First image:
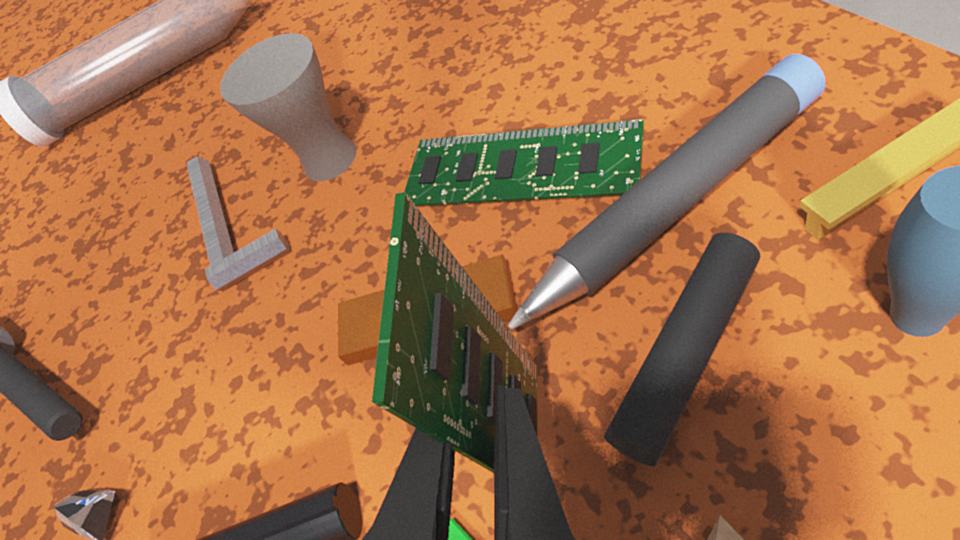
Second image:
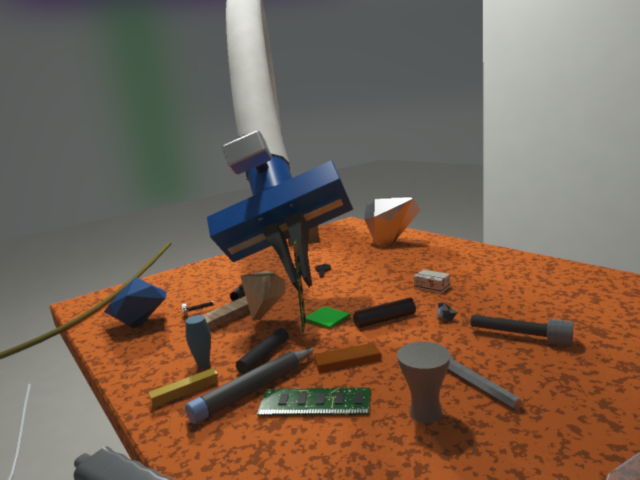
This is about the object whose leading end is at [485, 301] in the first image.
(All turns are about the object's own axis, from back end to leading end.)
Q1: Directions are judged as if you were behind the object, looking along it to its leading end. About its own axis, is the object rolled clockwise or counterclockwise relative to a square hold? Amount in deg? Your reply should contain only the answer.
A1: counterclockwise, 19°
